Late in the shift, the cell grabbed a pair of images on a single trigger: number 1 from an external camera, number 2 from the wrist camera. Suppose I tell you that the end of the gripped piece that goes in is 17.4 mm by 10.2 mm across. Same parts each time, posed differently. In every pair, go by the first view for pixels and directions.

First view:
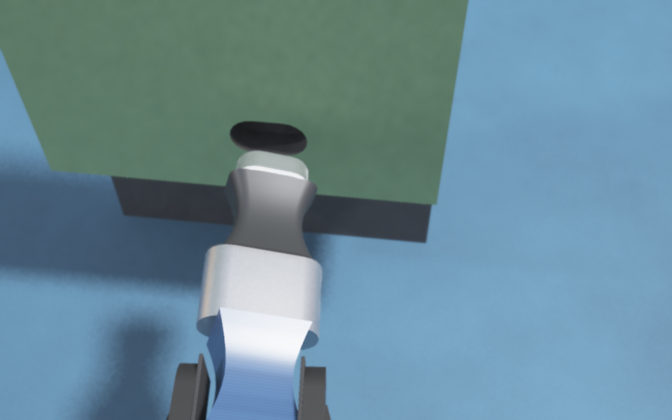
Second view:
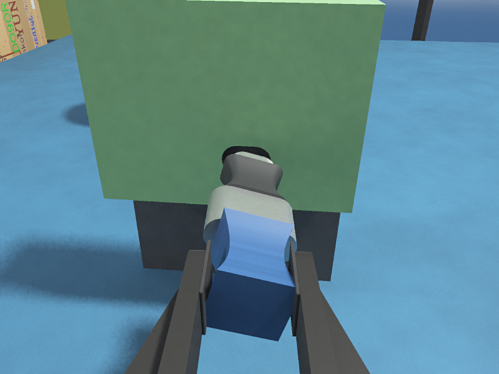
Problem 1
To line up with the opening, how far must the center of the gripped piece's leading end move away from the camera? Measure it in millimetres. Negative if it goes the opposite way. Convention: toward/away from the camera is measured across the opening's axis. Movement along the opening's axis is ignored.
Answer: 4.1

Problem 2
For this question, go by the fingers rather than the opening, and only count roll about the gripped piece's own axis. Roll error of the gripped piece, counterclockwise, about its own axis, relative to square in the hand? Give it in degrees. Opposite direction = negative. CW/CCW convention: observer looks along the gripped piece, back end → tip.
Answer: -15

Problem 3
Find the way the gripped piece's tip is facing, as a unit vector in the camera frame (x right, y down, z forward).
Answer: [0.03, -0.82, 0.58]

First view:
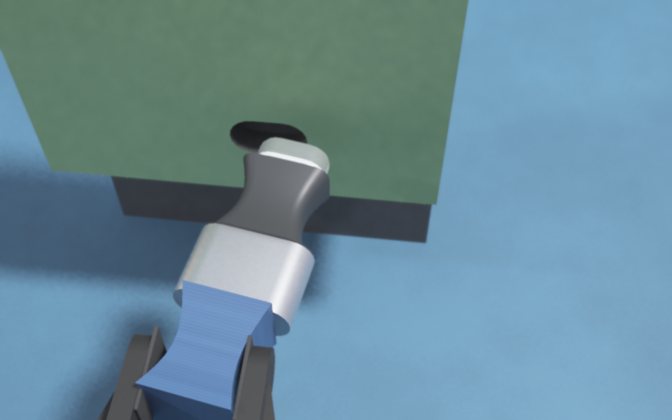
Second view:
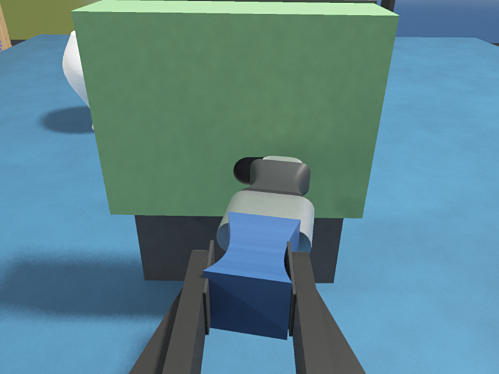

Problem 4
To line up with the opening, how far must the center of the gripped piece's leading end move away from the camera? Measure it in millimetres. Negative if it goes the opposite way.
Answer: 7.8

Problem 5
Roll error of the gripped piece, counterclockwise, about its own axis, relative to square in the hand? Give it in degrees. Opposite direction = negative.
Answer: 0

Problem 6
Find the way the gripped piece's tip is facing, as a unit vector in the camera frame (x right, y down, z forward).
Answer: [0.28, -0.78, 0.57]

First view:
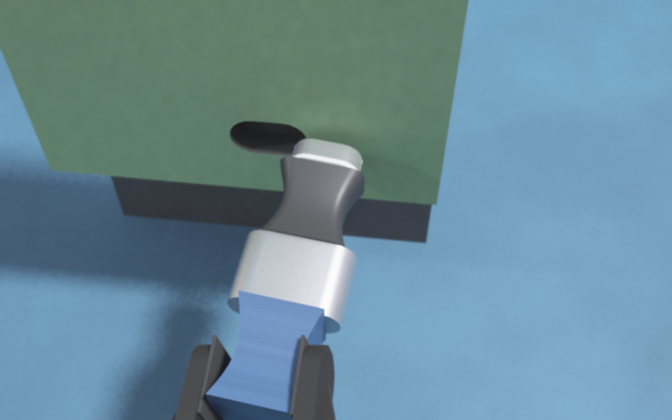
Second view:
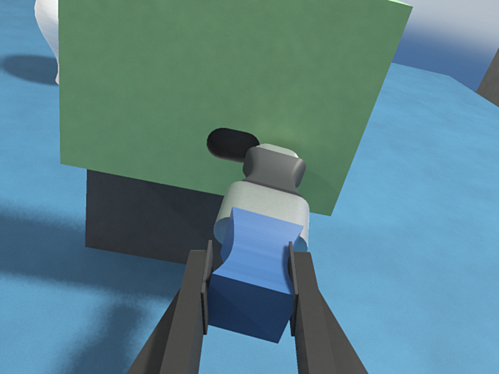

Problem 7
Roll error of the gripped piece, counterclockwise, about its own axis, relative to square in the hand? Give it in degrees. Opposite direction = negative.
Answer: -12

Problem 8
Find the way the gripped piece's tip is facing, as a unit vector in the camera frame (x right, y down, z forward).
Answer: [0.23, -0.84, 0.49]
